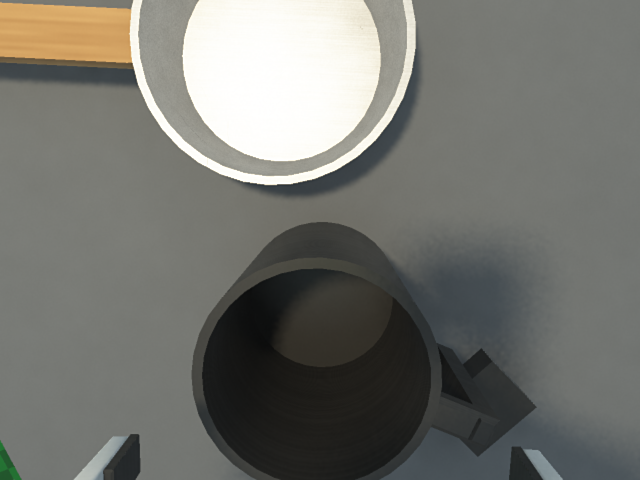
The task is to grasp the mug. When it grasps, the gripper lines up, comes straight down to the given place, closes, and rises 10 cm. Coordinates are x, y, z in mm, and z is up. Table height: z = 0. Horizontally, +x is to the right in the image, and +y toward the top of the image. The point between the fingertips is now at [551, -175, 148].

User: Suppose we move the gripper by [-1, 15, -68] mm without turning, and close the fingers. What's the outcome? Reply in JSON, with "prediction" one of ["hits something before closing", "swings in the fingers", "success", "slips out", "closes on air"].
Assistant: {"prediction": "success"}

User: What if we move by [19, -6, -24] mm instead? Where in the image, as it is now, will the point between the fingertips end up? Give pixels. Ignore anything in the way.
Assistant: [390, 430]

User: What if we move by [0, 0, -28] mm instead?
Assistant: [325, 402]

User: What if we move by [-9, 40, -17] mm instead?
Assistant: [292, 277]

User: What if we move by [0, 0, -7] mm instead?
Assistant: [324, 442]
